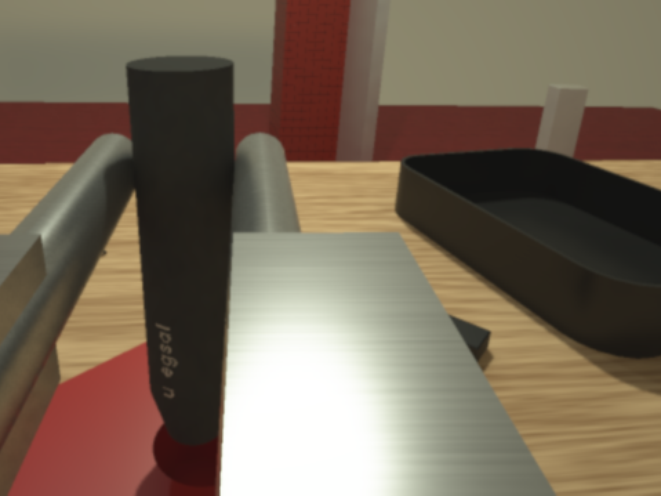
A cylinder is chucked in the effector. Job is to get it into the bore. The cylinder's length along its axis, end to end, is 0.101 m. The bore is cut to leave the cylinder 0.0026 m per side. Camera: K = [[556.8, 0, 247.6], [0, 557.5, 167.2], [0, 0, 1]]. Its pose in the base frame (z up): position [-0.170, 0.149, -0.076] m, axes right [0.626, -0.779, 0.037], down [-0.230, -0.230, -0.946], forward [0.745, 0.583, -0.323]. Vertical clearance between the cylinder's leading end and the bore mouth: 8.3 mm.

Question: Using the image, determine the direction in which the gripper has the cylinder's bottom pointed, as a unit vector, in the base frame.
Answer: [0.03, -0.03, -1.00]

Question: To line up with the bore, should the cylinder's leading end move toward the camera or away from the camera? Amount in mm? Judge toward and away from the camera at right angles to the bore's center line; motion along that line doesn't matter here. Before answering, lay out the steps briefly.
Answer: Bottom at [195, 422], bore at [203, 443]
Gap along the axis ≈ 8.3 mm
Pushed straight in, it lands at [195, 445]
Its miss has a component of 1.9 px toward the camera
Scale that way ≈ 2.76 px/mm
Offset = 1.9 / 2.76 = 0.7 mm
=> away, 0.7 mm

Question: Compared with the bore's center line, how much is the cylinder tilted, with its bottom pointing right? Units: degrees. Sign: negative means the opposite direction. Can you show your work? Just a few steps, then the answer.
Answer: Bottom at [195, 422]
50 mm back along its center line: [188, 264]
If it were straight, that would be at [196, 264]
The difference has a component of 8.1 px left
At about 3.98 px/mm, that's 8.1 / 3.98 = 2.0 mm
Its top leans asin(2.0 / 50) = 2° that way, so its bottom points right
=> 2

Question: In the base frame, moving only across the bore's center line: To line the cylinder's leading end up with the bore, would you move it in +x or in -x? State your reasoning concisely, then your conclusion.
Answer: Move right ≈ 2.3 mm, along [0.68, -0.73, 0.00]
Move away from the camera ≈ 0.7 mm, along [0.73, 0.68, 0.00]
x: 2.3 × 0.68 + 0.7 × 0.73 = 2.1 mm
=> +x

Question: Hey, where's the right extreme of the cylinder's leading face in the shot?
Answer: [224, 420]

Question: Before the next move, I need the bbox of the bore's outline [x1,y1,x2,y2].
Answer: [152, 406, 253, 486]

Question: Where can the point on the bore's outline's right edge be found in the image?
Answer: [253, 442]

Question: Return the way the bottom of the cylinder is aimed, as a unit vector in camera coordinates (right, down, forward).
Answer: [0.00, 0.95, 0.32]
